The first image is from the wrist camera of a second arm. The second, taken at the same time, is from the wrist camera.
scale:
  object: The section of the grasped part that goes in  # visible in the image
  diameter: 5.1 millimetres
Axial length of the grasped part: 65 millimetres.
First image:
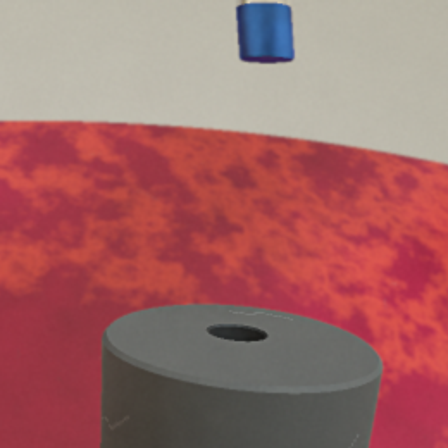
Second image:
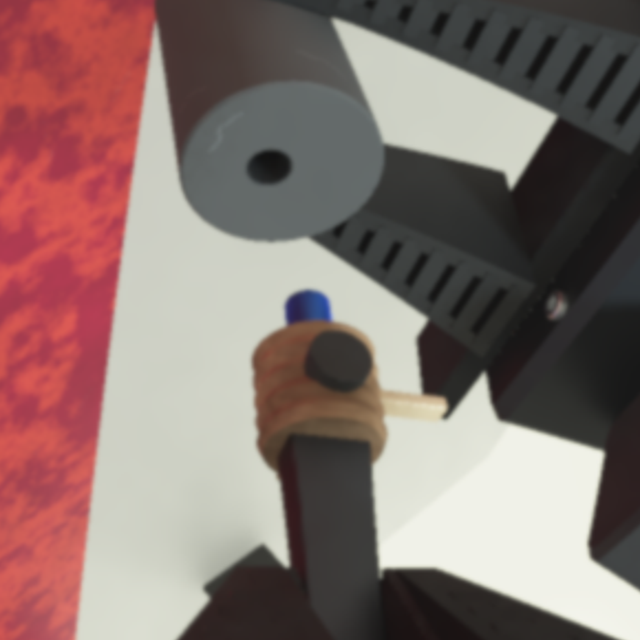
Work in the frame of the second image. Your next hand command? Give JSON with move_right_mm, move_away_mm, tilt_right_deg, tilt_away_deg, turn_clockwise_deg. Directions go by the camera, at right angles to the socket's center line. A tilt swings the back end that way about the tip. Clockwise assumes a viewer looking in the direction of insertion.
{"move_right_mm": -0.5, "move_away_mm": 1.5, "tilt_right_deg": 5, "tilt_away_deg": -2, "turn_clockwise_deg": 0}
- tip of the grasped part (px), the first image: (267, 60)
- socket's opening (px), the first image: (237, 332)
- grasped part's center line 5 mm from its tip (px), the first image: (263, 9)
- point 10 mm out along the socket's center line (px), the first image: (244, 233)
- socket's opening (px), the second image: (269, 167)
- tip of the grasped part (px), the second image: (306, 303)
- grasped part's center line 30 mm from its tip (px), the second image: (332, 548)
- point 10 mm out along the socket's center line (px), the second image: (281, 216)
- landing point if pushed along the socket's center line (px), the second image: (270, 158)
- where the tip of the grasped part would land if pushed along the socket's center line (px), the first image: (251, 332)
